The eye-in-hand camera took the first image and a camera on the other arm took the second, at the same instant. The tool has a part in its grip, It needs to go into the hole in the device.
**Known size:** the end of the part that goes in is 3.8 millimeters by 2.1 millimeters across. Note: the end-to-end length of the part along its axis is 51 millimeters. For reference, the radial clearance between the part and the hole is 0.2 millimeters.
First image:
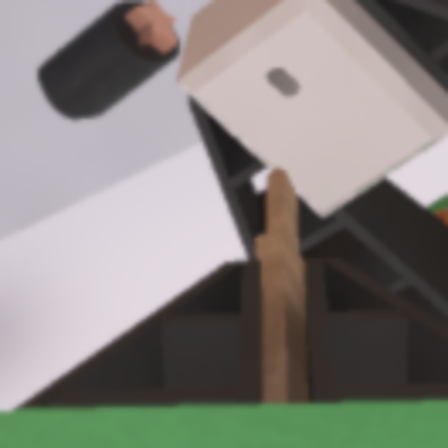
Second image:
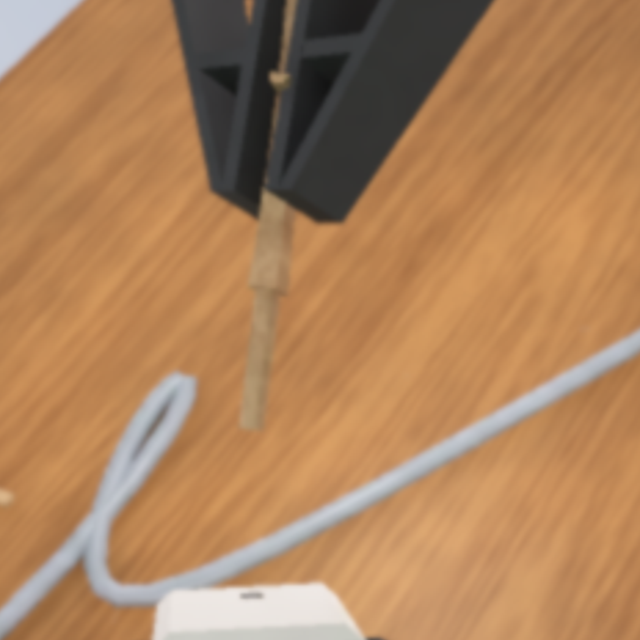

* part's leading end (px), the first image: (281, 183)
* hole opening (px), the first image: (283, 82)
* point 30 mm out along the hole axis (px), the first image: (257, 257)
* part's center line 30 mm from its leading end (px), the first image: (285, 356)
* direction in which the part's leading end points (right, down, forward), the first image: [0.01, -0.52, 0.85]
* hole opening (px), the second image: (251, 595)
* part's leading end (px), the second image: (251, 429)
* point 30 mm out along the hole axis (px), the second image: (239, 307)
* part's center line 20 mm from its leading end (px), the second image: (275, 230)
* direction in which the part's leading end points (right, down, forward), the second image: [-0.12, 0.98, 0.15]
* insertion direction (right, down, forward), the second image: [0.04, 0.98, 0.19]
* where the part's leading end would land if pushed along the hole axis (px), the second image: (258, 597)
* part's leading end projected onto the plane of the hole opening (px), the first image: (294, 86)
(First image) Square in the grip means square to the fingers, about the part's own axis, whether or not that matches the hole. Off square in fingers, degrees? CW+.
-25°
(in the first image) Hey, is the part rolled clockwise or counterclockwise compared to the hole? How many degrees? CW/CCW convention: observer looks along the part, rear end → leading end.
clockwise, 16 degrees
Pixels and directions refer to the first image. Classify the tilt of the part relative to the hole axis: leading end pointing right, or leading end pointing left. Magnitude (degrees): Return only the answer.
left, 4 degrees
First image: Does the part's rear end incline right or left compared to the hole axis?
right
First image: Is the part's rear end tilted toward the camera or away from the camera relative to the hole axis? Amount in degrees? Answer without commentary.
toward, 9 degrees
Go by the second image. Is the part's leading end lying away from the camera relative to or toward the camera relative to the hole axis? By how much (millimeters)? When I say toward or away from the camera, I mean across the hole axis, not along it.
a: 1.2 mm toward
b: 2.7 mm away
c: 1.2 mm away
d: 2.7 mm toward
a
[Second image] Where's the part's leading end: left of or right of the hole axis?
right
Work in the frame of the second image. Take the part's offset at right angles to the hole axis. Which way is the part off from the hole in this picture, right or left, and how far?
Right, 0.7 mm
